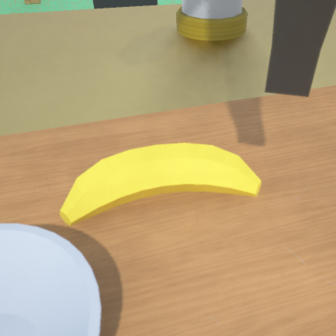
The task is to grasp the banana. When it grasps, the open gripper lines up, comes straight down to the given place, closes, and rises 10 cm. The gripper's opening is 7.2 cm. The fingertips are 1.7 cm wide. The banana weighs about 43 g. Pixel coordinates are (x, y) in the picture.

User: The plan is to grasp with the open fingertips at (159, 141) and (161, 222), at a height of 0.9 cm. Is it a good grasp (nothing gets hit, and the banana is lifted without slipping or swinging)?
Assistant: Yes.
